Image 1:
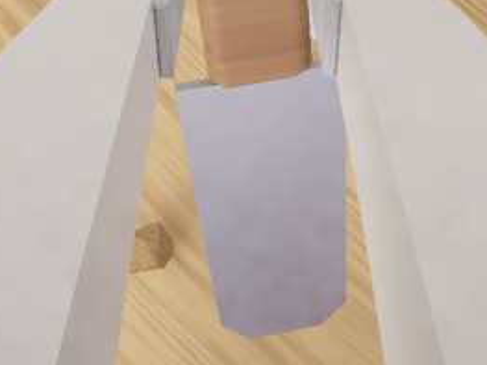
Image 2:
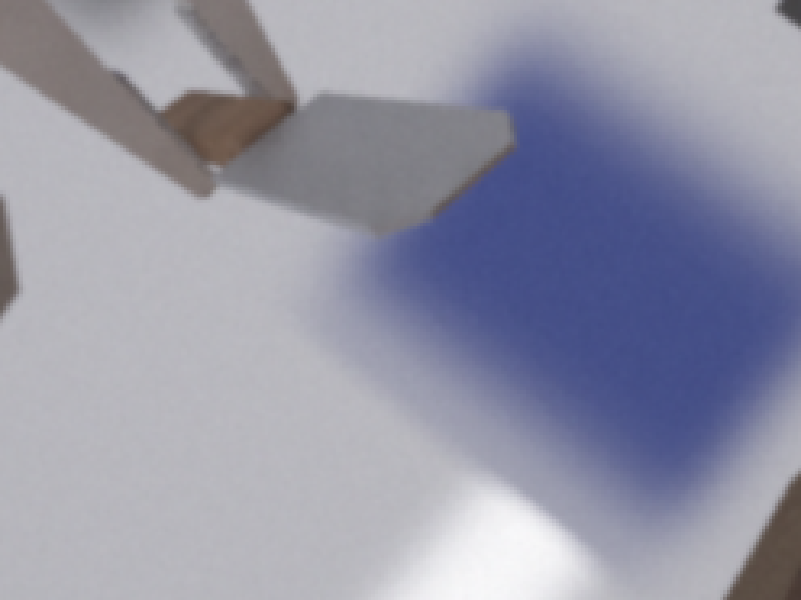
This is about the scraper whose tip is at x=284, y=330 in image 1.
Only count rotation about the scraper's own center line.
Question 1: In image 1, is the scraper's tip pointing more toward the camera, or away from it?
Away
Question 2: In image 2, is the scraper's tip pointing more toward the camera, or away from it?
Toward
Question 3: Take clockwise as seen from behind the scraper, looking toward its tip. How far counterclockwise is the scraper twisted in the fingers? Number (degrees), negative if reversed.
+9
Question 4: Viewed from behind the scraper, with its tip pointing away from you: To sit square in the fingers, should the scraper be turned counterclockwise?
No
